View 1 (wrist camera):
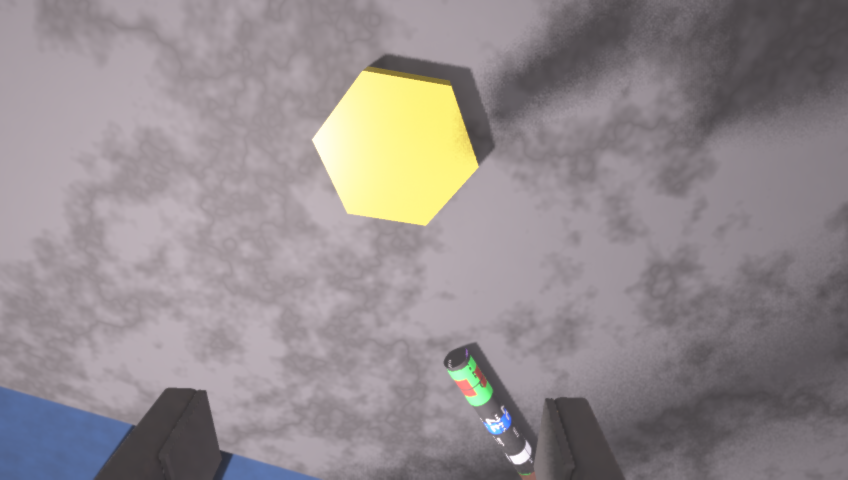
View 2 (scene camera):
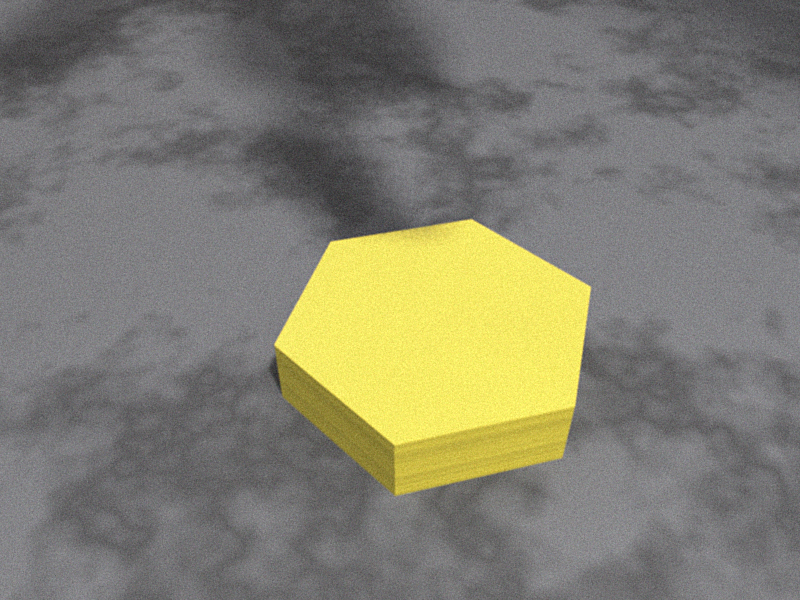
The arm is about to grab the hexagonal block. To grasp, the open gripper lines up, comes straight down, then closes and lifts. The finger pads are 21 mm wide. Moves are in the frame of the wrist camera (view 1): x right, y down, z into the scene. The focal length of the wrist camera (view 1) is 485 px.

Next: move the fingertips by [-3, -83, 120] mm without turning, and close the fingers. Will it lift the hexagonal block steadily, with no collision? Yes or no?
No

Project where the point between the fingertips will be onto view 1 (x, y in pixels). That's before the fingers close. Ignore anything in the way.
[394, 153]

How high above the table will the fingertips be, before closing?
9 mm
